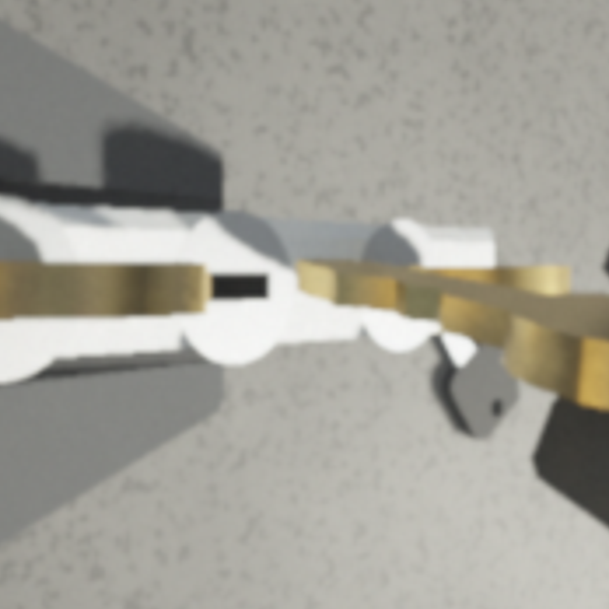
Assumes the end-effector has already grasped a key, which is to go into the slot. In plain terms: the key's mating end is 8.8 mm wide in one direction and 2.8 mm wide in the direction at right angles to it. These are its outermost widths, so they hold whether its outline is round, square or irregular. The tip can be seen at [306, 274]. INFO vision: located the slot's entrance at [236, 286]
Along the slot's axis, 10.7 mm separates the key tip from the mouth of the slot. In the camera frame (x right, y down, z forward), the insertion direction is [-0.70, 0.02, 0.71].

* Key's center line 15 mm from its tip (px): [439, 302]
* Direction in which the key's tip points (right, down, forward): [-0.70, -0.13, 0.70]
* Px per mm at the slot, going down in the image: 10.4
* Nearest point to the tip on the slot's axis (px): [313, 286]
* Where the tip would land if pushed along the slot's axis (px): [230, 275]
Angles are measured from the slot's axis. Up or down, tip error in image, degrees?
Up 9°
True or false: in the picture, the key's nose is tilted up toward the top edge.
True
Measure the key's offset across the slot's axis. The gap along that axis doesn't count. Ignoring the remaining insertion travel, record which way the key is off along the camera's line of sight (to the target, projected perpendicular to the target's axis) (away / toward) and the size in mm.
Toward, 0.8 mm
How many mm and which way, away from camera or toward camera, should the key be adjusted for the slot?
0.8 mm away from the camera.
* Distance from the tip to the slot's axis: 1.3 mm
